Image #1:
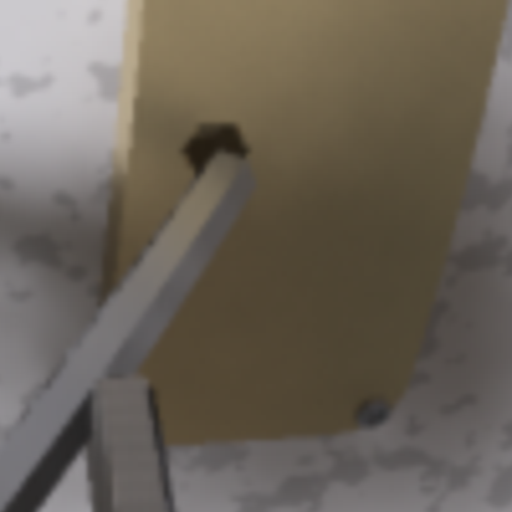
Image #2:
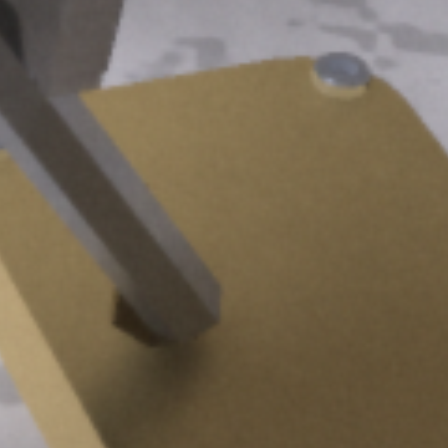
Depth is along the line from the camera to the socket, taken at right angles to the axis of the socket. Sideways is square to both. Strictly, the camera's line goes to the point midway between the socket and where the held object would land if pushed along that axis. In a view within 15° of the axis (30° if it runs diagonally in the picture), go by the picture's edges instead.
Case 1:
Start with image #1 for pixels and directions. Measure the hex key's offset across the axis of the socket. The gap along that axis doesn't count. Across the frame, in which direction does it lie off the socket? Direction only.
right

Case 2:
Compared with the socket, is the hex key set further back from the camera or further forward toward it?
Further back

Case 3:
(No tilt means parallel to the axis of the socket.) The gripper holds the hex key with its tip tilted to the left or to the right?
The tip is tilted to the right.
